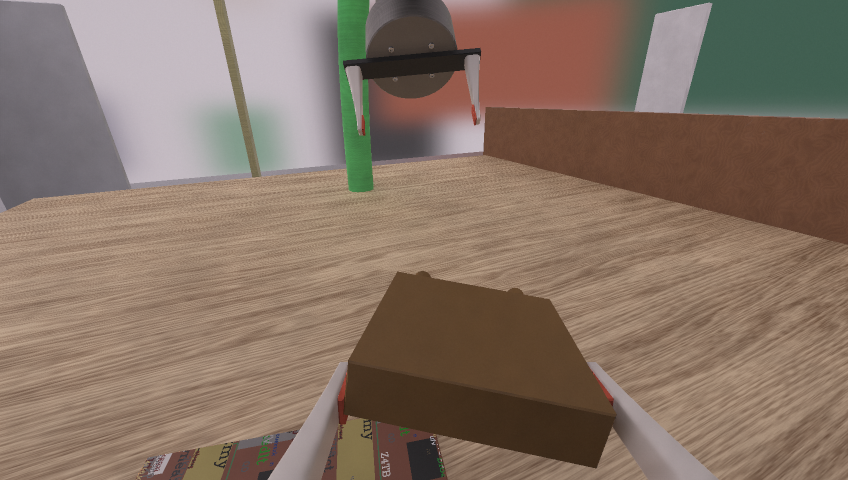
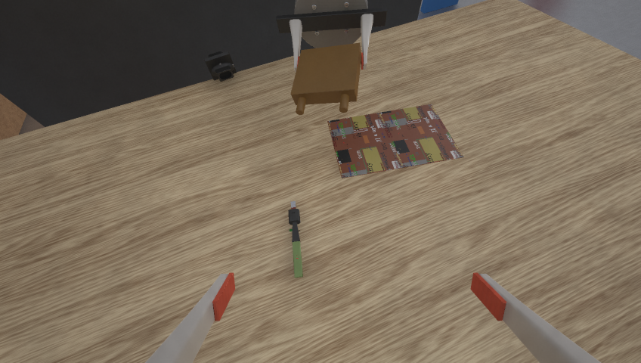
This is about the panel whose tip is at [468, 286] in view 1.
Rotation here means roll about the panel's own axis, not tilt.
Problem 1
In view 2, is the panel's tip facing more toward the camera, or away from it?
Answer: toward
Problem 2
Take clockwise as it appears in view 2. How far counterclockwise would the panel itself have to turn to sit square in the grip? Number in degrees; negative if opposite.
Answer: -9
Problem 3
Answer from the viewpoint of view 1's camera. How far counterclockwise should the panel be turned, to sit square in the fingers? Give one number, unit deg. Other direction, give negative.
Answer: 9
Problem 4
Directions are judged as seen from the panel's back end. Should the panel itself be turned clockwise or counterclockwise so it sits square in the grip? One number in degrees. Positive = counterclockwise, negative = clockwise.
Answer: 9
